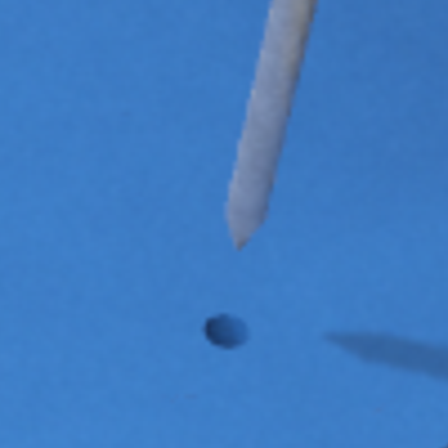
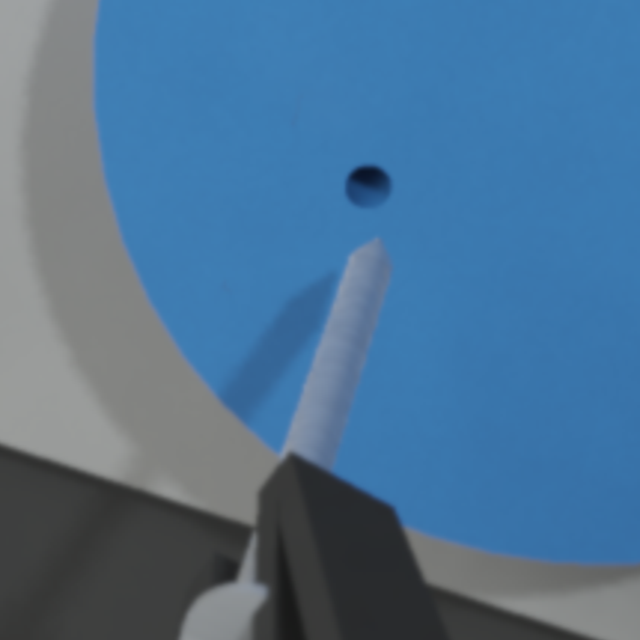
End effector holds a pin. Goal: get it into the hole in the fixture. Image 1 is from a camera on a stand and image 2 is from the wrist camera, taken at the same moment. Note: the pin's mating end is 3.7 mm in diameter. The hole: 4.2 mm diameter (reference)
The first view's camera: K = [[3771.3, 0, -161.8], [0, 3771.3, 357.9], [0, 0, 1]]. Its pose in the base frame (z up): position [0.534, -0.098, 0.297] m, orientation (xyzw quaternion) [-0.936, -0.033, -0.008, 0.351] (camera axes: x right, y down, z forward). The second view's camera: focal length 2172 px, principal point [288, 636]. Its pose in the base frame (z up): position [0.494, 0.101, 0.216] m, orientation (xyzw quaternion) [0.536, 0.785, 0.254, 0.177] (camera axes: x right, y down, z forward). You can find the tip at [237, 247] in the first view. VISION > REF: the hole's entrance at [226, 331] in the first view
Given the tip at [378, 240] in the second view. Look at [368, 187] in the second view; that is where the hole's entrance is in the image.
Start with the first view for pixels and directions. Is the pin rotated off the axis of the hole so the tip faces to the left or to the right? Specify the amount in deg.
left, 2°
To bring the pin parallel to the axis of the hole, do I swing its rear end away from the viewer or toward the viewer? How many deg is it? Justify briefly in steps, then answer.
If it were straight, the pin would be seen about 43° from end-on
It's seen about 34° from end-on
Its rear end leans 43 - 34 = 9° toward the viewer, so its tip points away from the viewer
So: away, 9°
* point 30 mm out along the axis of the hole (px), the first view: [266, 102]
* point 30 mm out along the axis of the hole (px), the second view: [377, 350]
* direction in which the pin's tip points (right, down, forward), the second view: [0.16, -0.54, 0.83]
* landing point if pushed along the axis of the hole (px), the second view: [375, 186]
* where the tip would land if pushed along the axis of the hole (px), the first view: [224, 326]
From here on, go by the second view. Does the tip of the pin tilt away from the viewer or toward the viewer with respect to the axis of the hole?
away
